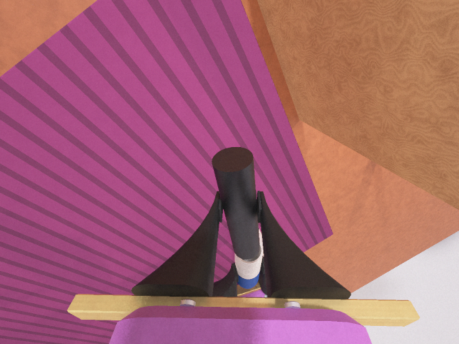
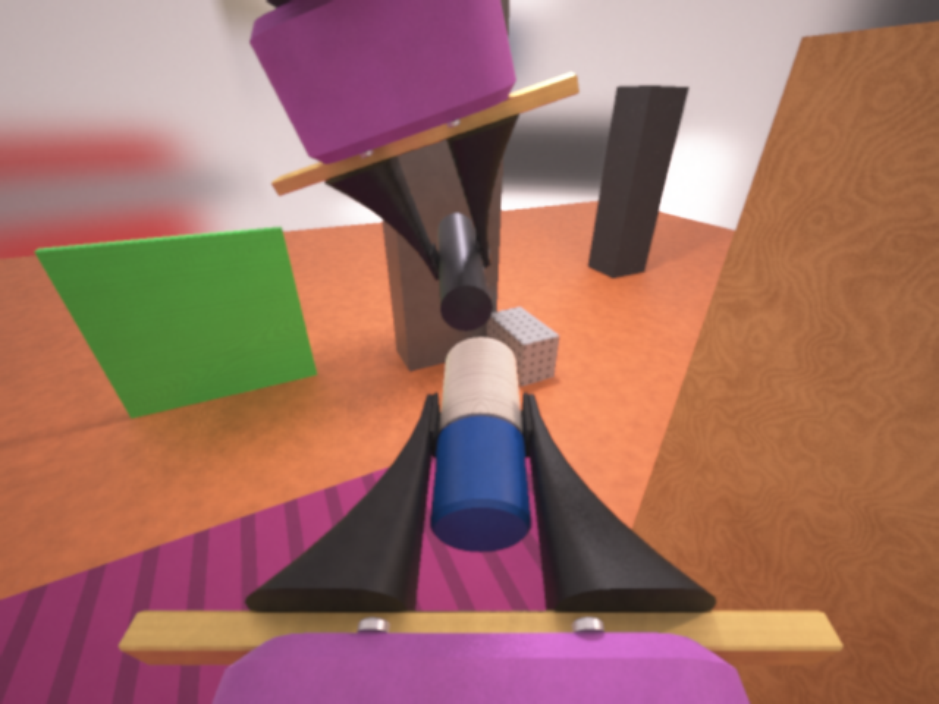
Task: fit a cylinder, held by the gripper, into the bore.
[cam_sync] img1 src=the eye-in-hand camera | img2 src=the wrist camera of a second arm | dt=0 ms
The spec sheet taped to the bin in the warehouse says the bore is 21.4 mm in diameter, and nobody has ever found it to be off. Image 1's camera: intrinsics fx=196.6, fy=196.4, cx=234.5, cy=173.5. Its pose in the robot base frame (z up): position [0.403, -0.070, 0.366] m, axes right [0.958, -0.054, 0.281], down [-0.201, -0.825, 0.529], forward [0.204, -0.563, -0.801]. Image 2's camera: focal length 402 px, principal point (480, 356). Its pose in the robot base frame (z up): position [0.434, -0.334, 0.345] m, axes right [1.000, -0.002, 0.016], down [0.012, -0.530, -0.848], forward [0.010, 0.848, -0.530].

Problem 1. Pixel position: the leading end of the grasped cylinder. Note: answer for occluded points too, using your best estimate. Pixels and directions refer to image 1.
(246, 246)
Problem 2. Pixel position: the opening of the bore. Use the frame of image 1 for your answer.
(248, 249)
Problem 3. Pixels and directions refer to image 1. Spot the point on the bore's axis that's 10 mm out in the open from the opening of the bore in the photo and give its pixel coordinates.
(249, 243)
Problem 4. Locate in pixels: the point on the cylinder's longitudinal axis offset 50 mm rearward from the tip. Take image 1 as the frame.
(239, 201)
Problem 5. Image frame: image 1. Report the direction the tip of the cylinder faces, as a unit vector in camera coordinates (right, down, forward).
[0.12, 0.75, 0.65]
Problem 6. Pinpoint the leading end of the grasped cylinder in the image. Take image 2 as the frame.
(466, 309)
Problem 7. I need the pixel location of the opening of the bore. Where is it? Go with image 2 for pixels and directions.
(480, 365)
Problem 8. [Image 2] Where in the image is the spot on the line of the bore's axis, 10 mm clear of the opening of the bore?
(480, 347)
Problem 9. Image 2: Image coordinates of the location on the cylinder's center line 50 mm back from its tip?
(459, 255)
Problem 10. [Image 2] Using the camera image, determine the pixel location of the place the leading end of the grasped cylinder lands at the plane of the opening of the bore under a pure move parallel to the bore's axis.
(464, 346)
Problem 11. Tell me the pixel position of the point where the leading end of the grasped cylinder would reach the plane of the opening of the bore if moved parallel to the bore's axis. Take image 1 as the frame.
(245, 260)
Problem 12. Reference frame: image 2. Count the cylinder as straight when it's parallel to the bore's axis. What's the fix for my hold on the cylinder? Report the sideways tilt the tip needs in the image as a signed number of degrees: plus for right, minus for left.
-5°
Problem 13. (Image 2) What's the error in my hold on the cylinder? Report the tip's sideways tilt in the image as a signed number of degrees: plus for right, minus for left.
5°
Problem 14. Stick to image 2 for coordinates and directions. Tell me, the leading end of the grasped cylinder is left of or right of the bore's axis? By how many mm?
left, 5.5 mm
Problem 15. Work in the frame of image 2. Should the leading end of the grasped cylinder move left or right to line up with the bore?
right
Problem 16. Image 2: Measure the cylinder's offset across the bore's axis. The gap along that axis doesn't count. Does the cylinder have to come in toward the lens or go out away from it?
out
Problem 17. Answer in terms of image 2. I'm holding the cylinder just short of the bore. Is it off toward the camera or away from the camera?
It's off toward the camera.
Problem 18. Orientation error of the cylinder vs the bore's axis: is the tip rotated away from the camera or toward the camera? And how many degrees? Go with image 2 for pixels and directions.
toward, 3°
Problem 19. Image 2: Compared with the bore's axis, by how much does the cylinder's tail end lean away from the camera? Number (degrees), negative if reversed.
+3
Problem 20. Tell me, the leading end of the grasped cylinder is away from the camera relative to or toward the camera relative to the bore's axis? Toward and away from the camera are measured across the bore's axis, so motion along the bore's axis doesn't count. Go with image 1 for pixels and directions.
toward
